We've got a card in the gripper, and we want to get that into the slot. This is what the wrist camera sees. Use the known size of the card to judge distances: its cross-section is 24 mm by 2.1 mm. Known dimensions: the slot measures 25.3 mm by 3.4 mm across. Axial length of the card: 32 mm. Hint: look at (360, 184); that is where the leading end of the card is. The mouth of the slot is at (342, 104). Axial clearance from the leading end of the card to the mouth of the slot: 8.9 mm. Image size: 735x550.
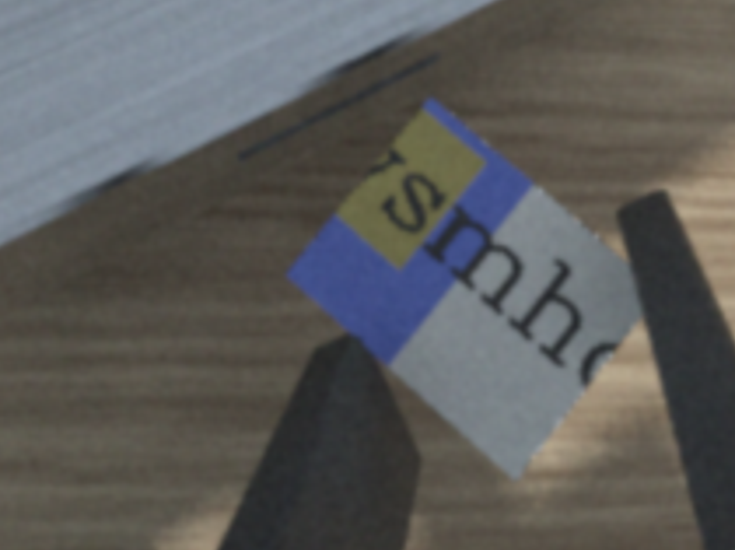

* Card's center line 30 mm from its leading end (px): (574, 370)
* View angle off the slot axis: 75 deg
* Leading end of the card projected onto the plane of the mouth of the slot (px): (322, 115)

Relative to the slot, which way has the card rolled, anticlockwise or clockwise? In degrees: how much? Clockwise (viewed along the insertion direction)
Anticlockwise, 23 deg

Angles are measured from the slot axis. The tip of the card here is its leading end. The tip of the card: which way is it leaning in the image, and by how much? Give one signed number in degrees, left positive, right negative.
19°

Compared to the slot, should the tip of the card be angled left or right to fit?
Right.

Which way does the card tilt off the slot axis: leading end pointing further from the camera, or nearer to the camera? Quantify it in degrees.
Nearer, 4 deg

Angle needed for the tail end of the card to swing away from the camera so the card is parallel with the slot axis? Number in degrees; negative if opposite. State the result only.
-4
